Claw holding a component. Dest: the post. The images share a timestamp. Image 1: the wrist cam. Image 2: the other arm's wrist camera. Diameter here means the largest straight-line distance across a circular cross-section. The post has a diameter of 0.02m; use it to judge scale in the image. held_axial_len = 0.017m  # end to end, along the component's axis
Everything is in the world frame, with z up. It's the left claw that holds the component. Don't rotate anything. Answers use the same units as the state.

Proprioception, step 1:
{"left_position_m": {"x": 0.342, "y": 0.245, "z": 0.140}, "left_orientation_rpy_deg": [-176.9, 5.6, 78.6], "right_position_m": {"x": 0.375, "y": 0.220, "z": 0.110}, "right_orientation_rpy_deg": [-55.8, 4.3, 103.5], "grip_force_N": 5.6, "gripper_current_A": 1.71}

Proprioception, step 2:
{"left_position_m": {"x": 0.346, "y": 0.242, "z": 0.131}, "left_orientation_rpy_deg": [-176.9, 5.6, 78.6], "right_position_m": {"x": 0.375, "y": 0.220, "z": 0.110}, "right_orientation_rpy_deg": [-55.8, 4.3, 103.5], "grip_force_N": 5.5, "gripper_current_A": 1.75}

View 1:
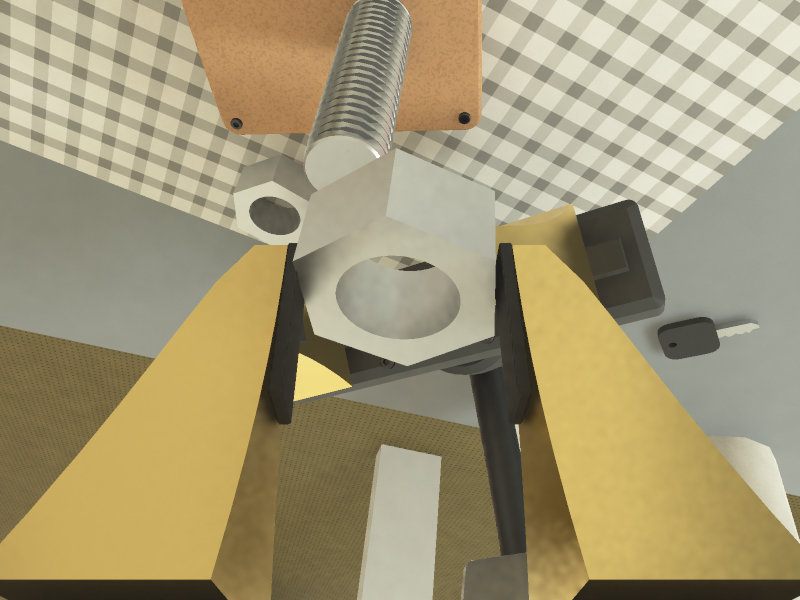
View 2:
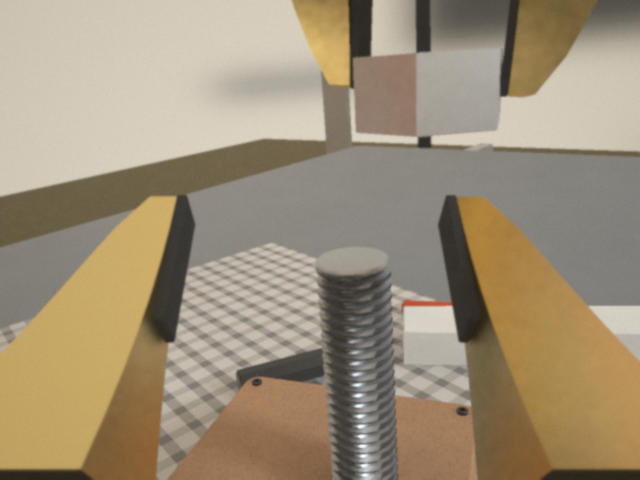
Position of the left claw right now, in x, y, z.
{"x": 0.346, "y": 0.242, "z": 0.131}

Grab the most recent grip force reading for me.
5.5 N

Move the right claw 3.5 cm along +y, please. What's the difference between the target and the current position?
{"x": 0.000, "y": 0.035, "z": 0.000}

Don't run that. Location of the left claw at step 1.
{"x": 0.342, "y": 0.245, "z": 0.140}
